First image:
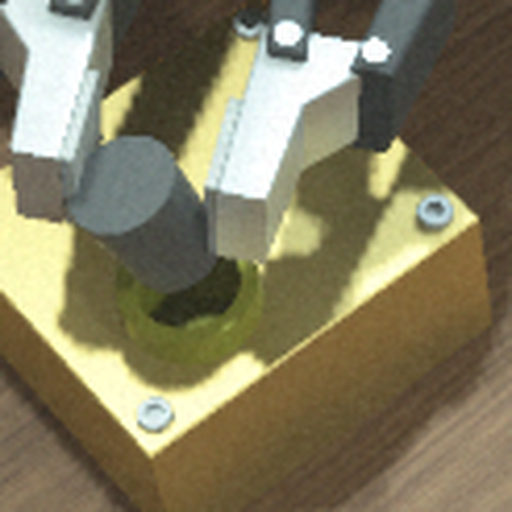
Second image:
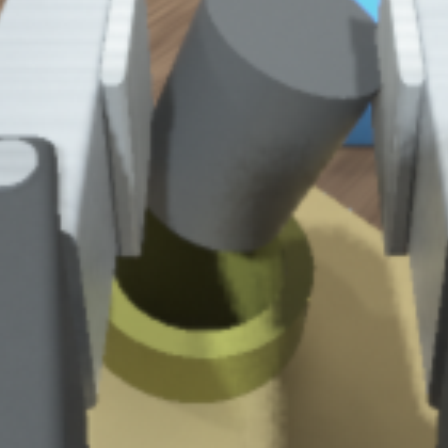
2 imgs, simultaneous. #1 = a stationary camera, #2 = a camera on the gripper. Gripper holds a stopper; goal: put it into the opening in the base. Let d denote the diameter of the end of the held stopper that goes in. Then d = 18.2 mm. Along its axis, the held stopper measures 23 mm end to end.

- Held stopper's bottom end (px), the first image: (177, 249)
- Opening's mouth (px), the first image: (187, 281)
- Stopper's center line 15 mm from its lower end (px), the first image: (140, 206)
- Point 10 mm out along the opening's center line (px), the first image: (179, 252)
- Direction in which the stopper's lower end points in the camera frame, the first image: [0.28, 0.48, 0.83]
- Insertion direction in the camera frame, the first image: [0.00, 0.50, 0.87]
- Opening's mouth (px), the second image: (199, 258)
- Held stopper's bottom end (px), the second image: (211, 185)
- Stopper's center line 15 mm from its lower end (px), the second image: (268, 81)
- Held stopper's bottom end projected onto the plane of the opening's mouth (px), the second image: (201, 257)
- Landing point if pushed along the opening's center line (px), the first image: (185, 281)
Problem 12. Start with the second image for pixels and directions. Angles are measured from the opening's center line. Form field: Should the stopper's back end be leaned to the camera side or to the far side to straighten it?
The back end should be leaned 3° to the camera side.
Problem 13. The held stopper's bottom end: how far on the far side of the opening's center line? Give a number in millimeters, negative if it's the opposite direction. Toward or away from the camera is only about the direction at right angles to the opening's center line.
0
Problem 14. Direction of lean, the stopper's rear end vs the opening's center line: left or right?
Right
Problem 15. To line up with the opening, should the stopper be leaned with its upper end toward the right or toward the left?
Its upper end should be leaned toward the left.
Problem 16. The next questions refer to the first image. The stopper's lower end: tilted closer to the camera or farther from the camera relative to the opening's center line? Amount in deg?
5 degrees closer
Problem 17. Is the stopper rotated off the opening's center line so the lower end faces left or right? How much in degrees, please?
16 degrees right
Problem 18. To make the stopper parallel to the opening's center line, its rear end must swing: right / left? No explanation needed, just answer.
Right
